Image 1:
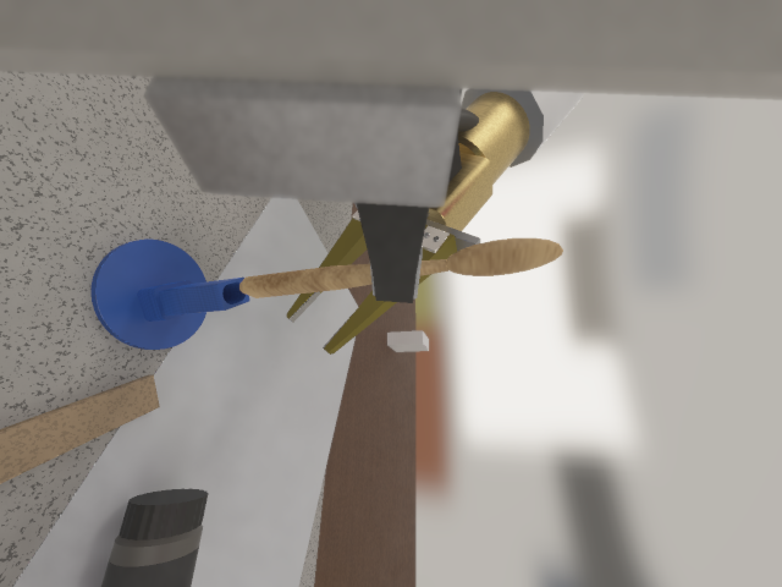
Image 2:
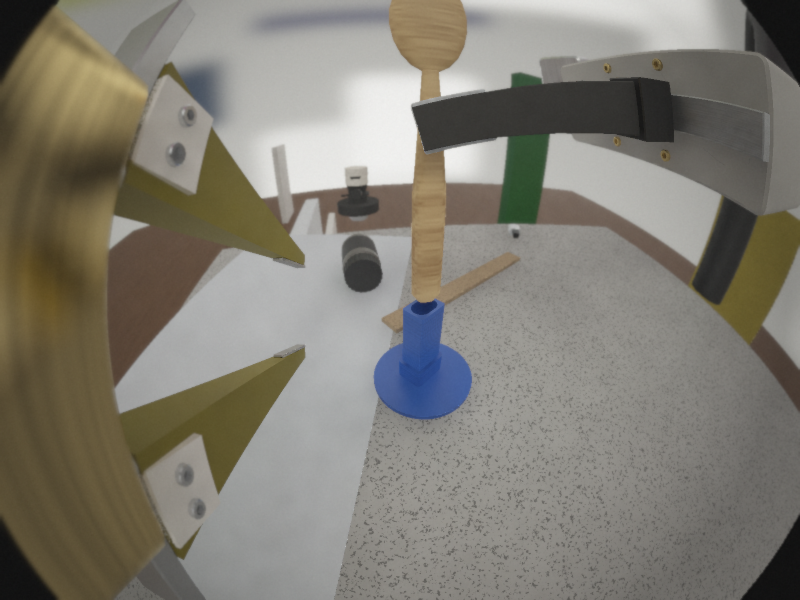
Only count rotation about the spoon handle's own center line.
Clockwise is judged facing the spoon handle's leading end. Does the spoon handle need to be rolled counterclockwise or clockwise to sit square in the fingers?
counterclockwise

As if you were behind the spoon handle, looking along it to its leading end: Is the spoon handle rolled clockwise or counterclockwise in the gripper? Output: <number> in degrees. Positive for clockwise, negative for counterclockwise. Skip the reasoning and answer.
-14
